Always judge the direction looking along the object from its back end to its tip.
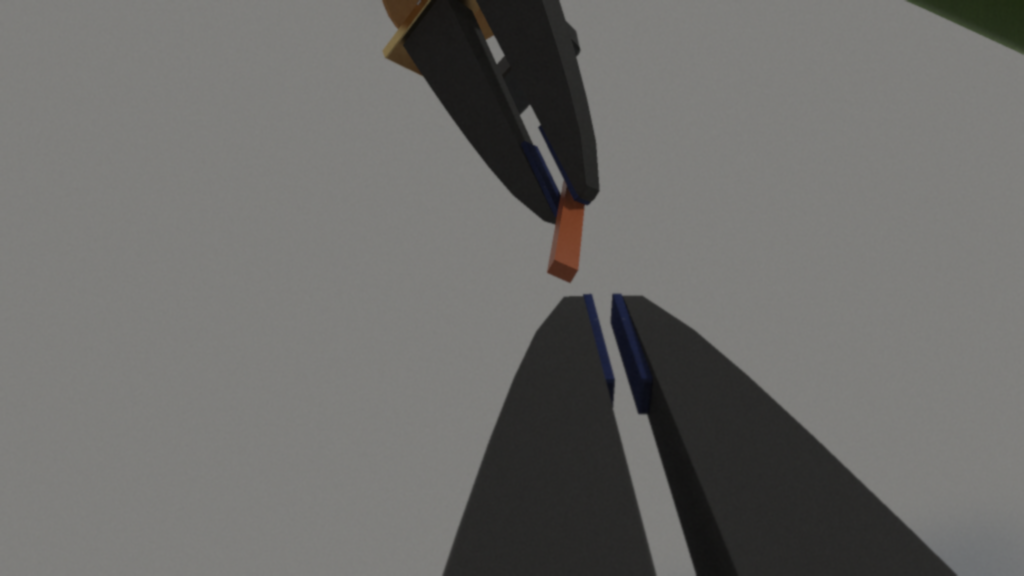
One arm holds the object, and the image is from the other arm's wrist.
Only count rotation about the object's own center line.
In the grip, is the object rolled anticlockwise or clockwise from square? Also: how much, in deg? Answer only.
clockwise, 20°
